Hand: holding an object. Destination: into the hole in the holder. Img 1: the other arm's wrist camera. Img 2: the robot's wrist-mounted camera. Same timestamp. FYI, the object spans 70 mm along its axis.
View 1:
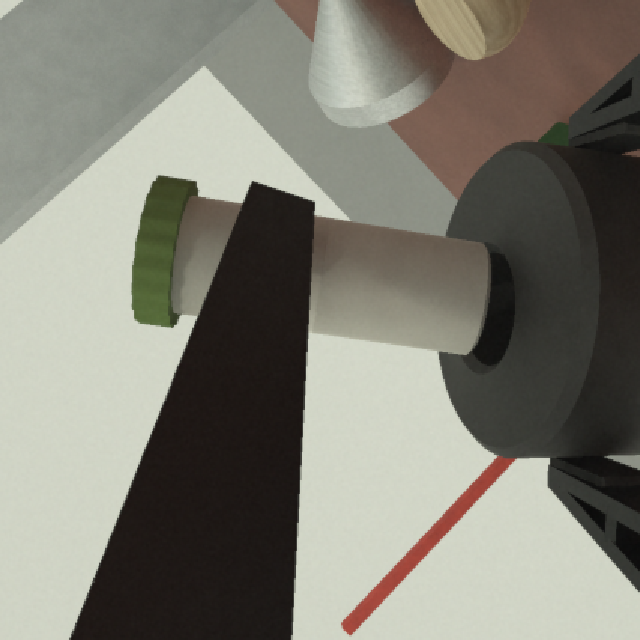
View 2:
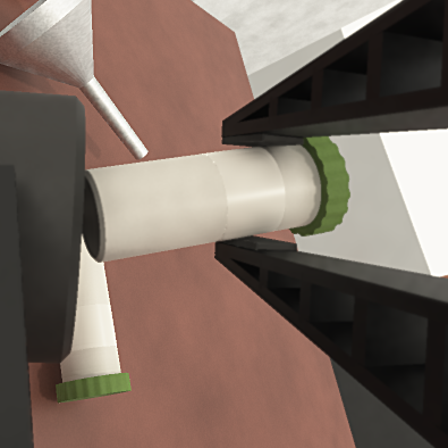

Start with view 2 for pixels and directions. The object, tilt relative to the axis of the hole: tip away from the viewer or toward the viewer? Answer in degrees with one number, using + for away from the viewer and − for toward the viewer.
-10
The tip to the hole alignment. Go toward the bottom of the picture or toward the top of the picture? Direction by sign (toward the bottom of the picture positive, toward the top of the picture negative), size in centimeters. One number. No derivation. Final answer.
-0.4
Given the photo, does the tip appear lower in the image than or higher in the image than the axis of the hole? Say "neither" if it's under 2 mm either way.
Lower
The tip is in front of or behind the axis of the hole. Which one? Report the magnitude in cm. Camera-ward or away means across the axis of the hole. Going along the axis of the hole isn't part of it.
0.1 cm behind
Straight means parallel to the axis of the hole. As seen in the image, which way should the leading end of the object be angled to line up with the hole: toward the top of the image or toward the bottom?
top
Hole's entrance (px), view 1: (482, 308)
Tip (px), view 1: (476, 299)
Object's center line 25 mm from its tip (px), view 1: (364, 282)
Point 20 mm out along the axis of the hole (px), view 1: (399, 304)
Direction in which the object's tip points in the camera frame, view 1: [0.98, 0.15, 0.13]
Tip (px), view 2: (87, 216)
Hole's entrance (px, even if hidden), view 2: (77, 201)
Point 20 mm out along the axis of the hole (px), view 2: (152, 205)
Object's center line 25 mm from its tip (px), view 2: (175, 202)
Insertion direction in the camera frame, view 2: [-0.99, -0.06, -0.09]
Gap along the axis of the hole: 0.3 cm
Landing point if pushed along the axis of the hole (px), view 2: (76, 216)
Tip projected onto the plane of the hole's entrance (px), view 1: (489, 300)
